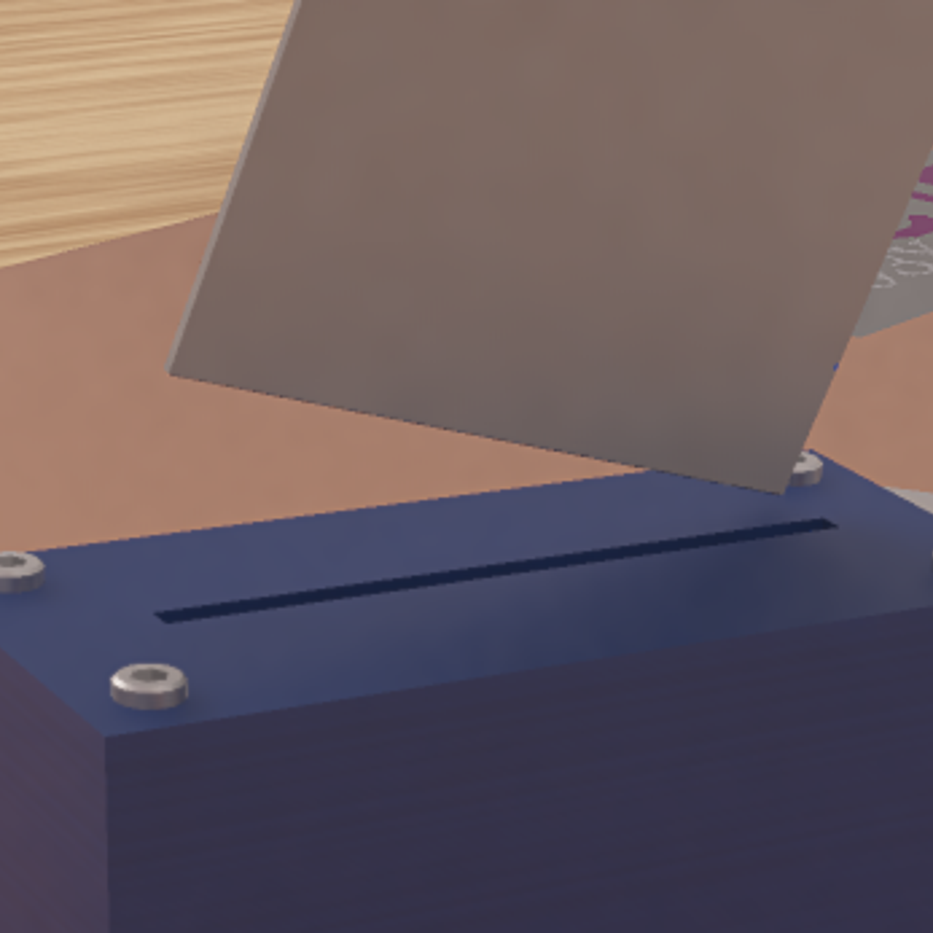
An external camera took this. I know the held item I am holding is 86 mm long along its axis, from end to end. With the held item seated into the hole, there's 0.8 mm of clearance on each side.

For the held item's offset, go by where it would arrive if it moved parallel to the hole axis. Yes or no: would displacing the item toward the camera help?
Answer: Yes
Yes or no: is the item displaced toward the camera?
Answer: No
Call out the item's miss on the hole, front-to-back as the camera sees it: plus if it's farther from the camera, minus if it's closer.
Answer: +3.3 mm
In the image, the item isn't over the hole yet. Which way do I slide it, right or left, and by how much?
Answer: Right, 1.8 mm
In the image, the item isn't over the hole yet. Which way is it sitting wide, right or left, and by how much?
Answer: Left, 1.8 mm
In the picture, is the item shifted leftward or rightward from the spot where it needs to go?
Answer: It's shifted leftward.
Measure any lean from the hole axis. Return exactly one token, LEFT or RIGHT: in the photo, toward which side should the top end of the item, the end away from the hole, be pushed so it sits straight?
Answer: LEFT
